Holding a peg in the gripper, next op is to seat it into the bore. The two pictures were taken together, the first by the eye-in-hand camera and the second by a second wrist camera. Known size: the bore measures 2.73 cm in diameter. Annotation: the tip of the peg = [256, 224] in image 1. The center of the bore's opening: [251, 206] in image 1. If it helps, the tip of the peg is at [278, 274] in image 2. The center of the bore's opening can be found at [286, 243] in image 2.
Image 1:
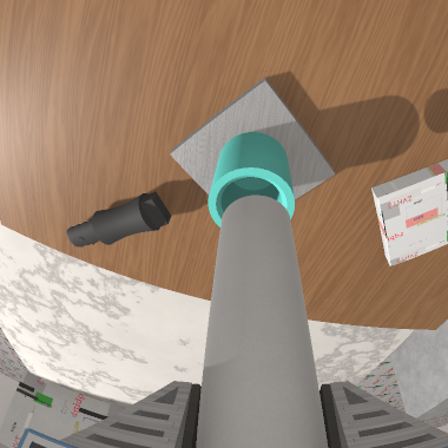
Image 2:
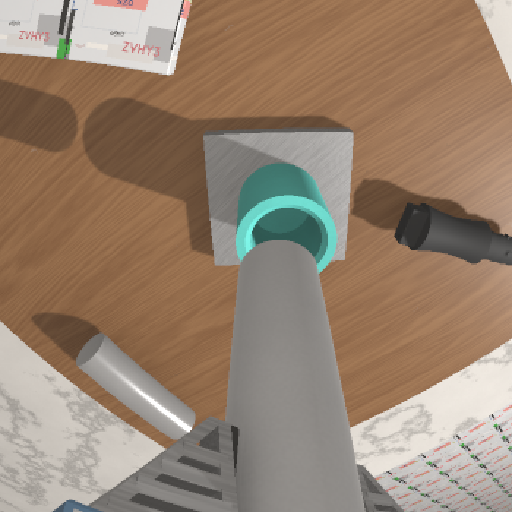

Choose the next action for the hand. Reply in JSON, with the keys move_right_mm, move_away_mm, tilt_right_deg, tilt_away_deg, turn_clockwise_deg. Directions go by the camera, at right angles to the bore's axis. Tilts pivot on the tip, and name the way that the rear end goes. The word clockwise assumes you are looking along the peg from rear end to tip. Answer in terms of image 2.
{"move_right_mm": 4.5, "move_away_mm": -1.3, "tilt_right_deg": 2, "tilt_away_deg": 0, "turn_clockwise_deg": 0}
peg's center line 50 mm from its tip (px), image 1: [258, 335]
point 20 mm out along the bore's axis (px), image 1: [250, 235]
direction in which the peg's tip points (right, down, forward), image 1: [-0.04, -0.42, 0.91]
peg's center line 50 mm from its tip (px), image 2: [284, 391]
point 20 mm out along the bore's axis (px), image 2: [291, 271]
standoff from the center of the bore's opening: 18.5 mm
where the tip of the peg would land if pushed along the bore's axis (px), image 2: [275, 247]
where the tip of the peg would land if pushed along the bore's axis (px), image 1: [256, 198]
